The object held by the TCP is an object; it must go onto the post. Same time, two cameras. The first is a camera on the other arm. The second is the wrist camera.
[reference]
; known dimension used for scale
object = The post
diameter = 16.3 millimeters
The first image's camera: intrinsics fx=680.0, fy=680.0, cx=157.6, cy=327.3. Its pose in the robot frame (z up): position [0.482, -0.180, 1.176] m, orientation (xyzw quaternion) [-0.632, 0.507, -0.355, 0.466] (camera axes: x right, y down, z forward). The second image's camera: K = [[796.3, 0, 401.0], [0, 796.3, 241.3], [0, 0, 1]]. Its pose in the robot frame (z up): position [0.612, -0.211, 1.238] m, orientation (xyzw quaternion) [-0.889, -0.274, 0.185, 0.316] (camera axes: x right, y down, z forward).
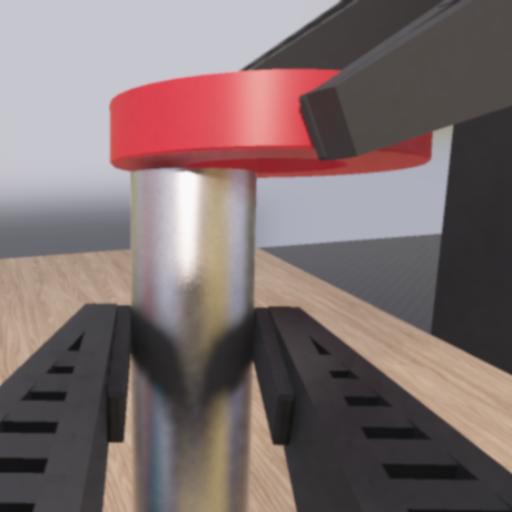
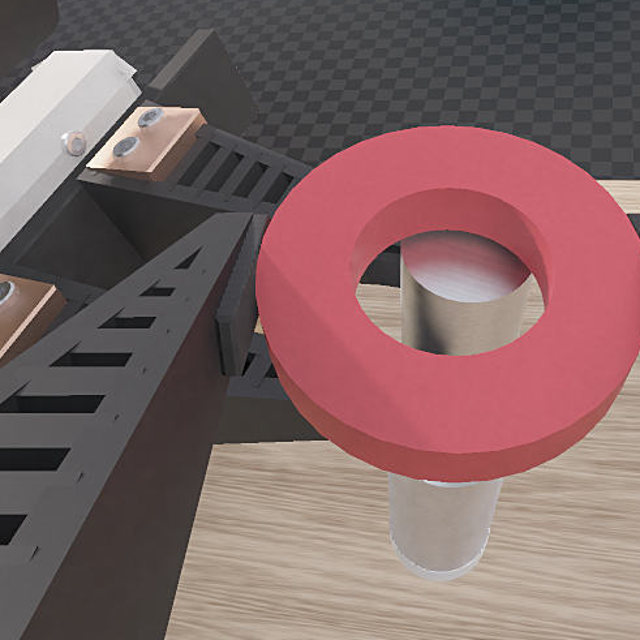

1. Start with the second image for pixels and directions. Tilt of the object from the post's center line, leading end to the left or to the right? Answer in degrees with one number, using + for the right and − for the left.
0
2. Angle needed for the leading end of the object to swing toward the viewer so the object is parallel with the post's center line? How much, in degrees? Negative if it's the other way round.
0
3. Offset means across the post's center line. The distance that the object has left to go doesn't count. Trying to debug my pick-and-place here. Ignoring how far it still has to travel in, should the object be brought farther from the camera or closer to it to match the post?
Farther
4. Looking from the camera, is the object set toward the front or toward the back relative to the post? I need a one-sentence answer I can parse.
It is set toward the front.
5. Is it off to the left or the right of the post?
left
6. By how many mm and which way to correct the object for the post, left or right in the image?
1.6 mm right
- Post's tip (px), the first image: (193, 173)
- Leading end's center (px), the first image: (265, 166)
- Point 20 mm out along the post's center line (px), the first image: (194, 9)
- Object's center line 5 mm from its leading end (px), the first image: (266, 126)
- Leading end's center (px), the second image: (448, 304)
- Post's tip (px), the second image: (469, 244)
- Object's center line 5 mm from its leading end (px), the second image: (450, 279)
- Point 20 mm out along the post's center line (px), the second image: (481, 123)
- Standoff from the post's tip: 1.0 mm
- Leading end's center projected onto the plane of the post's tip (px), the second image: (448, 309)
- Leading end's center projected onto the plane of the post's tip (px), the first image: (264, 174)
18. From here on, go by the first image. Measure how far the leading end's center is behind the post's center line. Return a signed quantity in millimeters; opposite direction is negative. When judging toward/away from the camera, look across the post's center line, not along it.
2.1
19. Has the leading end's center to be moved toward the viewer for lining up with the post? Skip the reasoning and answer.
Yes
